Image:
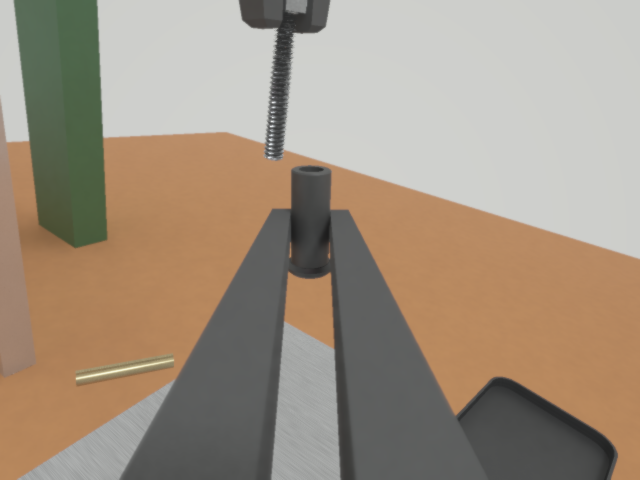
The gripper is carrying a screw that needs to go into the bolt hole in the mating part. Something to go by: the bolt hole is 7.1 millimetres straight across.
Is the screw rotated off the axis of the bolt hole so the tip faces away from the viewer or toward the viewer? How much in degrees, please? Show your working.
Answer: If it were straight, the screw would be seen about 79° from end-on
It's seen about 72° from end-on
Its rear end leans 79 - 72 = 7° toward the viewer, so its tip points away from the viewer
So: 7 deg away
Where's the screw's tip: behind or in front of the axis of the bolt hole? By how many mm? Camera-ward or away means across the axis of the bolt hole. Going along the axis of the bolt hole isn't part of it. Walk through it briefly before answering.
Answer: Tip at x=273, y=157, bolt hole at x=311, y=169
Gap along the axis ≈ 1.4 mm
Pushed straight in, it lands at x=273, y=162
Its miss has a component of 6.5 px away from the viewer
Scale that way ≈ 0.74 px/mm
Offset = 6.5 / 0.74 = 8.8 mm
So: 8.8 mm behind
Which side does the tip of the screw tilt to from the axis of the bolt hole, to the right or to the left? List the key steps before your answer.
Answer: Tip at x=273, y=157
30 mm back along its center line: x=283, y=46
If it were straight, that would be at x=271, y=45
The difference has a component of 12.9 px to the right
At about 3.81 px/mm, that's 12.9 / 3.81 = 3.4 mm
Its rear end leans asin(3.4 / 30) = 7° that way, so its tip points to the left
So: Left
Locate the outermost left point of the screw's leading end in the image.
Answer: x=263, y=156
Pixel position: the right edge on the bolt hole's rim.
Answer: x=323, y=169
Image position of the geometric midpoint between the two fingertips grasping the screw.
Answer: x=285, y=30
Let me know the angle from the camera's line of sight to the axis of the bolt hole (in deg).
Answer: 77
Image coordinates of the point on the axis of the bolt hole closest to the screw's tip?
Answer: x=311, y=164
